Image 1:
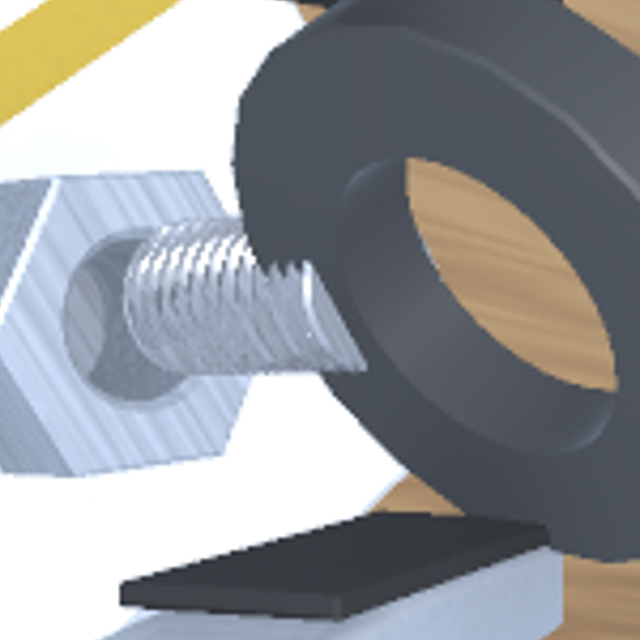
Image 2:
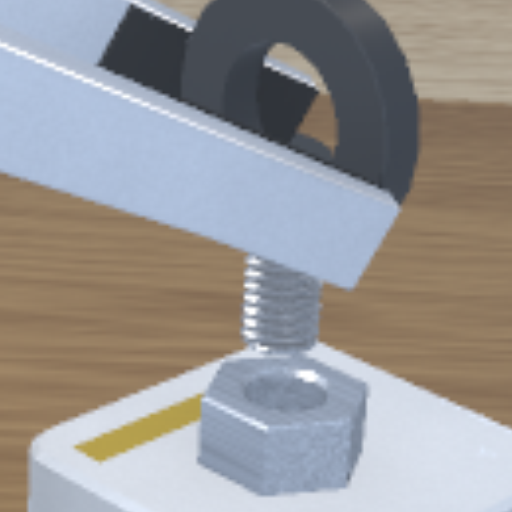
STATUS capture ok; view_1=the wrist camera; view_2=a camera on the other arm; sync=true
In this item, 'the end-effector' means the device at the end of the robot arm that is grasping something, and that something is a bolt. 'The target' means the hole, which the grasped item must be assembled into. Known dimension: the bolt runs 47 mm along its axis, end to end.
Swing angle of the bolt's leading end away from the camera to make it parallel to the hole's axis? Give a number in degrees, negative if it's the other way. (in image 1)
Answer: 0
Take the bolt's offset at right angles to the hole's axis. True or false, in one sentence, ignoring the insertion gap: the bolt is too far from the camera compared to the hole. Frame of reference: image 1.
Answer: False, it is not too far from the camera.
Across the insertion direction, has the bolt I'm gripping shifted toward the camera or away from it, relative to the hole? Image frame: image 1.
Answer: It has shifted toward the camera.
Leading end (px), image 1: [186, 297]
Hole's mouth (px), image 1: [144, 319]
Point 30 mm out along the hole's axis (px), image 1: [443, 307]
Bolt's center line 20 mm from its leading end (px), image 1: [387, 286]
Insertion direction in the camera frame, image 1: [-0.71, 0.05, 0.70]
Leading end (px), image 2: [279, 339]
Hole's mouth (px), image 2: [286, 389]
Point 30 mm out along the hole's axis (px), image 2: [302, 167]
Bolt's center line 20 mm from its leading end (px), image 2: [289, 191]
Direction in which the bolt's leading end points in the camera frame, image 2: [-0.07, 0.93, 0.36]
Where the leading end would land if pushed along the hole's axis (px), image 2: [275, 385]
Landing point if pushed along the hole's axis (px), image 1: [130, 300]
